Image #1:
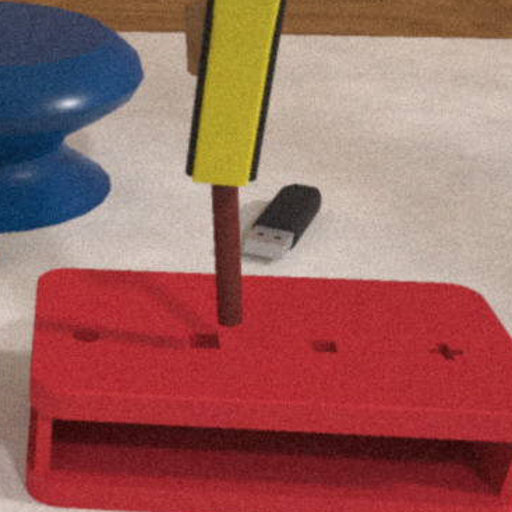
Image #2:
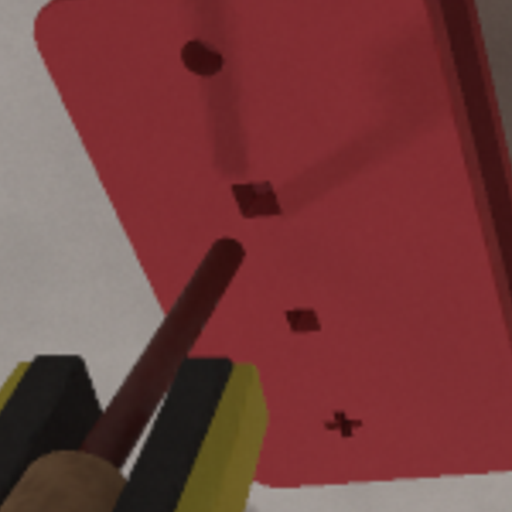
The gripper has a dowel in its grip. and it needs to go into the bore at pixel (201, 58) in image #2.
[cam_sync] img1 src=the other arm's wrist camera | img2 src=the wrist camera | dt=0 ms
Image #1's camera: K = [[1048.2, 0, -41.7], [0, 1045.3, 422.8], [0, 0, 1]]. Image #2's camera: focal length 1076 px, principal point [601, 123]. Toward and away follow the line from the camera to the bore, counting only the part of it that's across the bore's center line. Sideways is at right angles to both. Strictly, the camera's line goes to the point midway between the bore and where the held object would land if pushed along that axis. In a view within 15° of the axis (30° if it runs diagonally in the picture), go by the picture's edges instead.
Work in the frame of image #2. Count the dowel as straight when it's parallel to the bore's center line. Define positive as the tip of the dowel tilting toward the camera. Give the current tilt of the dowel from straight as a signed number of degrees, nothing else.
-10
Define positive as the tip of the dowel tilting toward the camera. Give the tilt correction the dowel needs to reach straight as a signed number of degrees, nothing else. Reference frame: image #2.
10
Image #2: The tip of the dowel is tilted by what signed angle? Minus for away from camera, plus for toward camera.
-10°
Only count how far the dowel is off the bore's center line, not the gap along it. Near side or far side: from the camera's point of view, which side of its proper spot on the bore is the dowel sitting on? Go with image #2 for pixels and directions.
Far side
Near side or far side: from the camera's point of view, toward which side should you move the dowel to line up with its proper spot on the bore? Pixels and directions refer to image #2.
Near side
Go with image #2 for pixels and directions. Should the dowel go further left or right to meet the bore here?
left
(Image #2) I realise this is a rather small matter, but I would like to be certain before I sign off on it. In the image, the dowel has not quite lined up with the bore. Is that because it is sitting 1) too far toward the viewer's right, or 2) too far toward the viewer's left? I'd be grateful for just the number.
1
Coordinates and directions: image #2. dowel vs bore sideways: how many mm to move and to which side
16 mm, left
